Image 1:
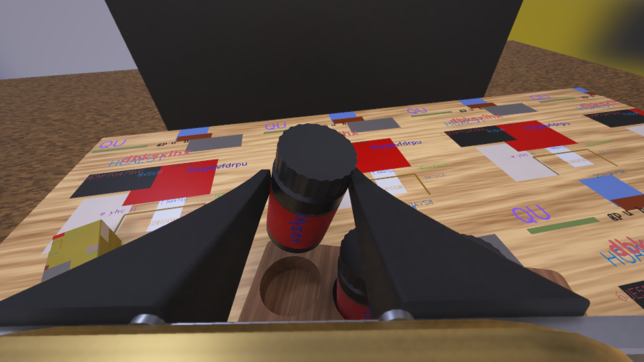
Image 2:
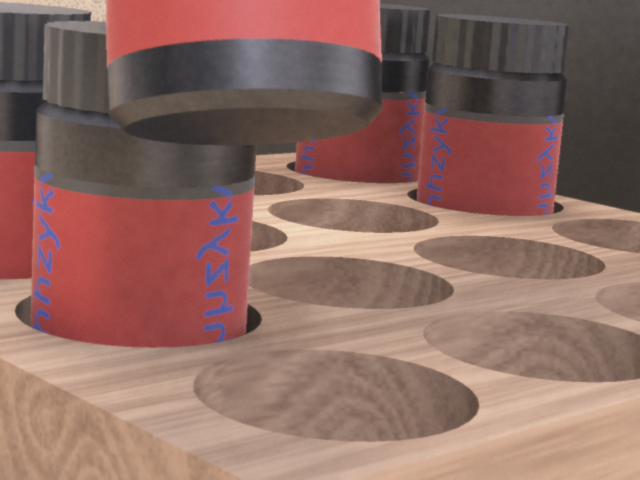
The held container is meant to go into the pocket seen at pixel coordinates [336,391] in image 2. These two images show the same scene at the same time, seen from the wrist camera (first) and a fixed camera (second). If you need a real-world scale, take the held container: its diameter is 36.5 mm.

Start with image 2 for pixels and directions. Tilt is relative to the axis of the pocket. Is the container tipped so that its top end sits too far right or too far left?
left
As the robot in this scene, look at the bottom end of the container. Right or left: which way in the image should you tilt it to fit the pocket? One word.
left
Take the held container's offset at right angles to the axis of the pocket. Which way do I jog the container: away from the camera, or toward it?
away
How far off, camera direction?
9.5 mm too close to the camera.
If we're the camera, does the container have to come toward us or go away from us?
away from us
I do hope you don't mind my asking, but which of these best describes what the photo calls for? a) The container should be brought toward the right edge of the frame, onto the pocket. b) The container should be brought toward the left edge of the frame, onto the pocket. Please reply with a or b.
a
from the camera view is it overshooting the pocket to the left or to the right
to the left
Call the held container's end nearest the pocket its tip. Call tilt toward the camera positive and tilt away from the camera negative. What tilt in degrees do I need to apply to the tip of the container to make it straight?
-16°
